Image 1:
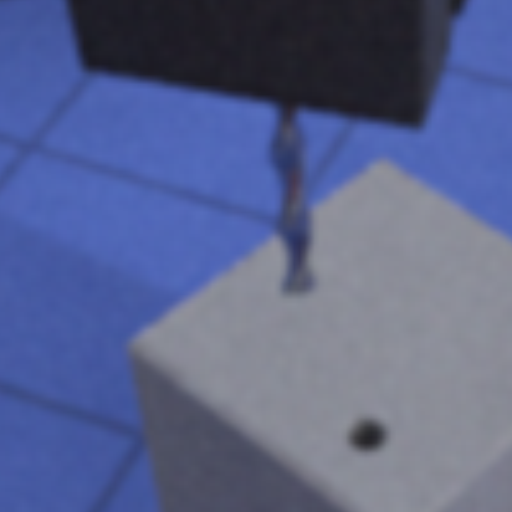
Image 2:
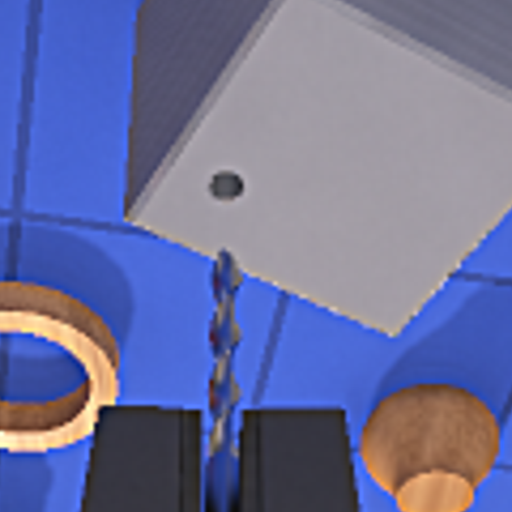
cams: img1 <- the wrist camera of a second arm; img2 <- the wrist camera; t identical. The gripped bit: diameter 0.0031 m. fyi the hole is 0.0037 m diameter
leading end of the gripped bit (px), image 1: (298, 288)
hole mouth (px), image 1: (366, 433)
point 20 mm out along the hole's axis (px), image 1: (363, 286)
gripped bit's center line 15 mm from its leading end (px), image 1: (288, 157)
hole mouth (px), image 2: (226, 187)
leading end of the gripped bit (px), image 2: (227, 260)
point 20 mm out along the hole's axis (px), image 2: (225, 315)
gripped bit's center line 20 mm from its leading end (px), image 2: (224, 408)
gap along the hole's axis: 18.1 mm
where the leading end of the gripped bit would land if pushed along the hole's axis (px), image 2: (228, 144)
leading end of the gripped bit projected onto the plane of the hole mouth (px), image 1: (307, 421)

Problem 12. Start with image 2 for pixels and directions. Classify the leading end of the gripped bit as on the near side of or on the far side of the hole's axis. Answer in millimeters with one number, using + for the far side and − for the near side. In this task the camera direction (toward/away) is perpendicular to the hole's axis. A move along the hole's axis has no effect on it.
-5.8

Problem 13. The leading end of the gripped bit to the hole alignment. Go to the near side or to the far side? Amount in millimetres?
5.8 mm to the far side

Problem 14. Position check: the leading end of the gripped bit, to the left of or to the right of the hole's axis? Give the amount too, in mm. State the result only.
0.2 mm right

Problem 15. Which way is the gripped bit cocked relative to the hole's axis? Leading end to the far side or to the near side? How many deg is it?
0.0°
